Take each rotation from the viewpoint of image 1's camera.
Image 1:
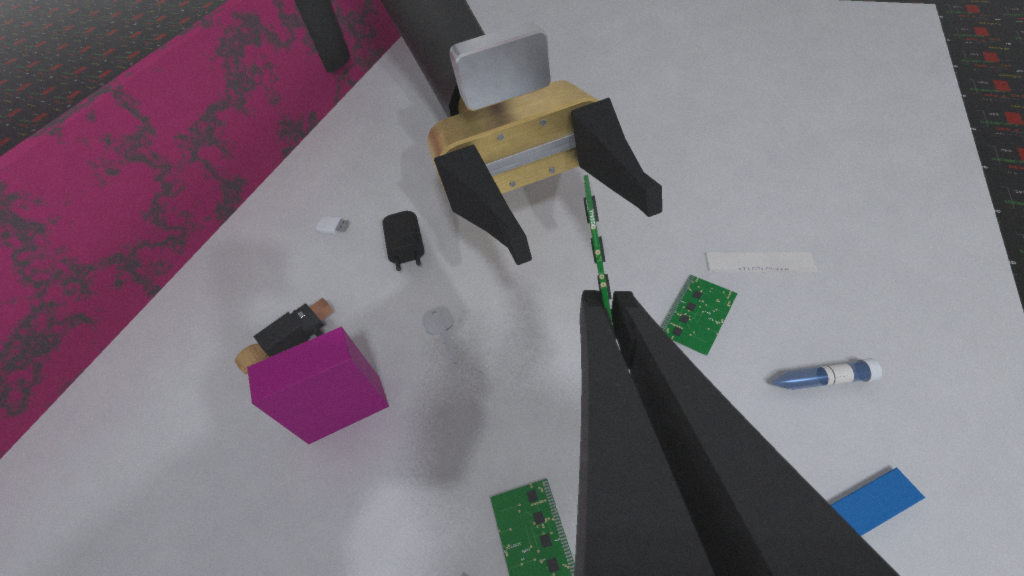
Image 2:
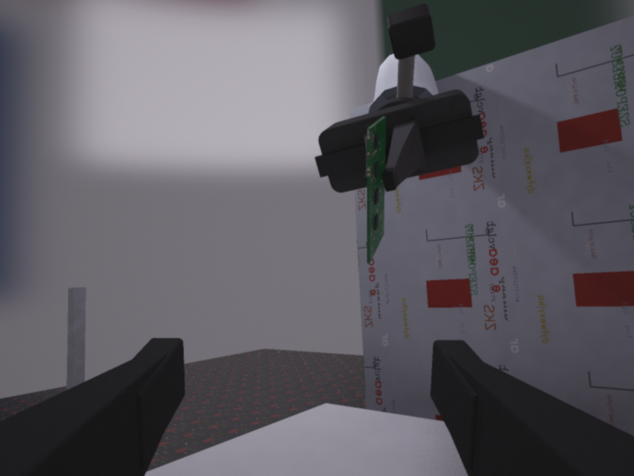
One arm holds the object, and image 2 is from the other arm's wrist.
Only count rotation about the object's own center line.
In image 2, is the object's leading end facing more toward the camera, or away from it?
Toward
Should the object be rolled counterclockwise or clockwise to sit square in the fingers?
Clockwise
